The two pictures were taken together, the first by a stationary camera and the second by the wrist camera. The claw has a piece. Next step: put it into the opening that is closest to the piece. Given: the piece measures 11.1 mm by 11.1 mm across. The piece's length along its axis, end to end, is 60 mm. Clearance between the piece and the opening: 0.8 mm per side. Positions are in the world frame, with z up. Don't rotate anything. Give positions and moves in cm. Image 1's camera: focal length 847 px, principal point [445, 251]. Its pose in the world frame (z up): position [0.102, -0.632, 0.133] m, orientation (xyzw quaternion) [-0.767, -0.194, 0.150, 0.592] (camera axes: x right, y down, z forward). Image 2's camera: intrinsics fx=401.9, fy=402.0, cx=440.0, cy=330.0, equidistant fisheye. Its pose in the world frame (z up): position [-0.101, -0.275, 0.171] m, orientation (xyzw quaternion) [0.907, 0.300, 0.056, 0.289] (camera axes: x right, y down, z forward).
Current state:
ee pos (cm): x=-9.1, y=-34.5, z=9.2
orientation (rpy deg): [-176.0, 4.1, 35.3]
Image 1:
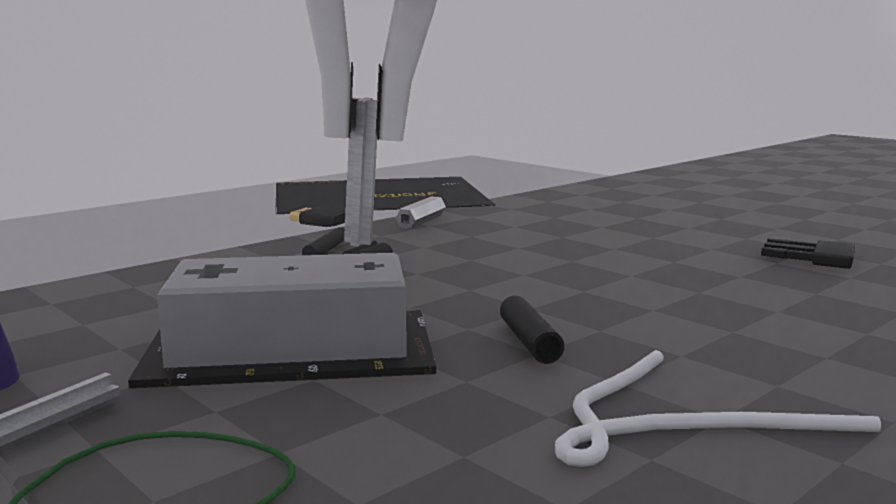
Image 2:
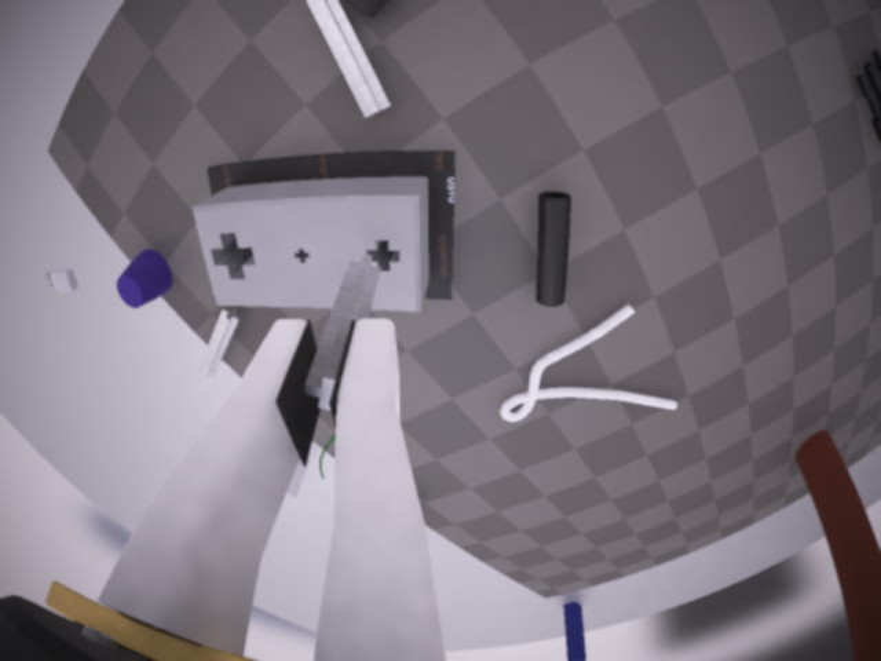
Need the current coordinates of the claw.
x=-9.1, y=-34.5, z=9.2
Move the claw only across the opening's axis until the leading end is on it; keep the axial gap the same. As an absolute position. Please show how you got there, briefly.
Now at x=-9.1, y=-34.5, z=9.2
Move by x=0.4, y=0.3, z=0.0
x: -9.1 + 0.4 = -8.7
y: -34.5 + 0.3 = -34.2
z: 9.2 + 0.0 = 9.2
Answer: x=-8.7, y=-34.2, z=9.2
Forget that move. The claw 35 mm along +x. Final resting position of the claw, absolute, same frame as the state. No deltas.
x=-5.6, y=-34.5, z=9.2
